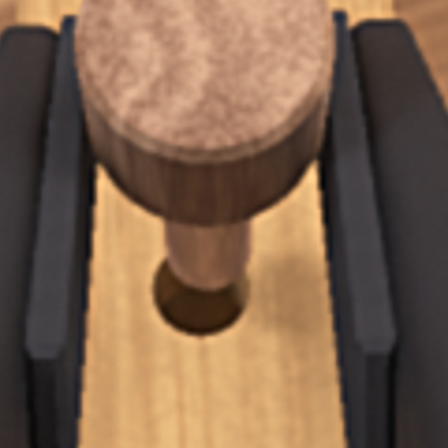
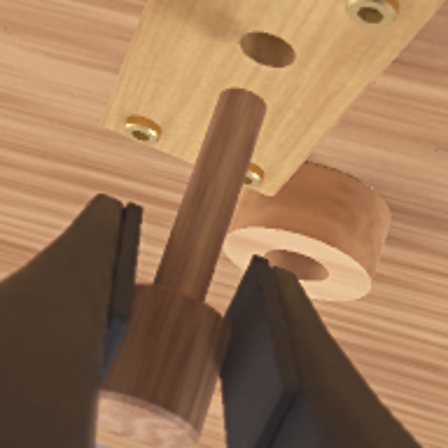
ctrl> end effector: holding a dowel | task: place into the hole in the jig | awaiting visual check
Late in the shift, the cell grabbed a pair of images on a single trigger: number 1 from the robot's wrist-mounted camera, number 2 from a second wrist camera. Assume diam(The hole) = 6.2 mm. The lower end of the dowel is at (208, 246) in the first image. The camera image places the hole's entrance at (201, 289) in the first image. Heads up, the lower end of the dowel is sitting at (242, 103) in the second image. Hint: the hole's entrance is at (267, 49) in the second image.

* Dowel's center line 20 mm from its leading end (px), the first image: (206, 143)
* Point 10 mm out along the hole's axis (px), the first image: (200, 234)
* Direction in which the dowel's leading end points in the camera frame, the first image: [0.01, 0.43, 0.90]
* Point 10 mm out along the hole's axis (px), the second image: (238, 128)
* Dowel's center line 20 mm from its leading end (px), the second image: (186, 269)
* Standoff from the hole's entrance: 7 mm
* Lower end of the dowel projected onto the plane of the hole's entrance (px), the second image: (262, 49)
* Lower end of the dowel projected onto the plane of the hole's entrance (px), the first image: (208, 284)

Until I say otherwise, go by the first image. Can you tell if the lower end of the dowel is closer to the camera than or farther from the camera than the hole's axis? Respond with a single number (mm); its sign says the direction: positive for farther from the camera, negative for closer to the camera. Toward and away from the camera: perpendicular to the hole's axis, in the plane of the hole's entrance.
0

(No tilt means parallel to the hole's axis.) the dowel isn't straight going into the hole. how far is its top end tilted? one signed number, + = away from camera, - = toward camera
-4°

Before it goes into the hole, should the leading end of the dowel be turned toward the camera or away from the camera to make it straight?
toward

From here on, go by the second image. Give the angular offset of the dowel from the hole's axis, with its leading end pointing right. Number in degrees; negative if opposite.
-1

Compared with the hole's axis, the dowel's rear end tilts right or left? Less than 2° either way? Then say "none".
none
